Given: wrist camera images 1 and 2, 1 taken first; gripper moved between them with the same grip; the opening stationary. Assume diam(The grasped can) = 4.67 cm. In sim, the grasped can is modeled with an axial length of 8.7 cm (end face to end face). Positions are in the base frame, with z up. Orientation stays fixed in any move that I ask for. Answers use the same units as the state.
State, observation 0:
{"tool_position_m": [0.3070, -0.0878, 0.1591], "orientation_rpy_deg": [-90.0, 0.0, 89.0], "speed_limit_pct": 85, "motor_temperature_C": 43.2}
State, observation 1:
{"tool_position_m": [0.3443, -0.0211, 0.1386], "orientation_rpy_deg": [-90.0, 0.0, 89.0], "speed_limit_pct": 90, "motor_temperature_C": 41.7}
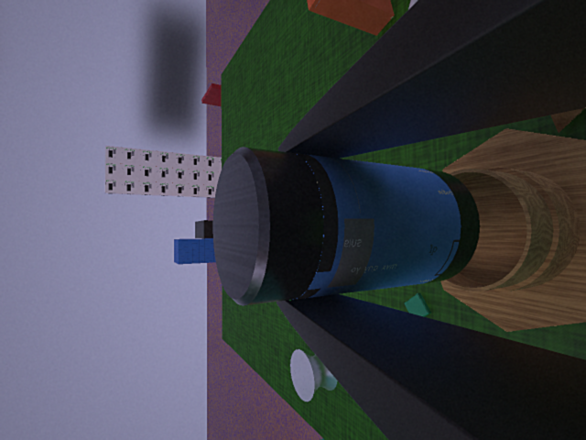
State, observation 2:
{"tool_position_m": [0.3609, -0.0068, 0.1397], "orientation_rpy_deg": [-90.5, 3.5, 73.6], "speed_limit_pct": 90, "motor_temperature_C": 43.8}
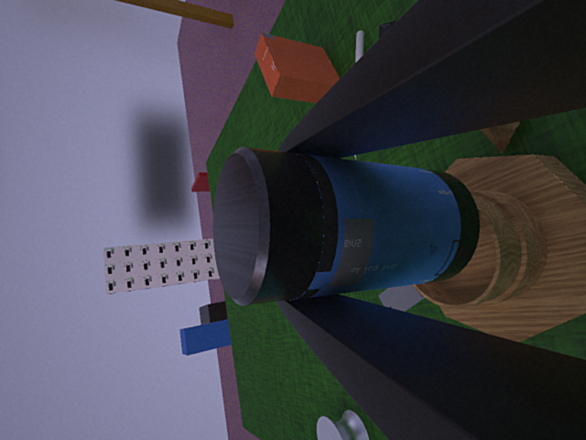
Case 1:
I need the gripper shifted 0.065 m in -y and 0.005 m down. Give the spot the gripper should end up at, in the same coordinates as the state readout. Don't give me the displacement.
[0.3609, -0.0718, 0.1347]
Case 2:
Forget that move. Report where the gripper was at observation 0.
[0.3070, -0.0878, 0.1591]
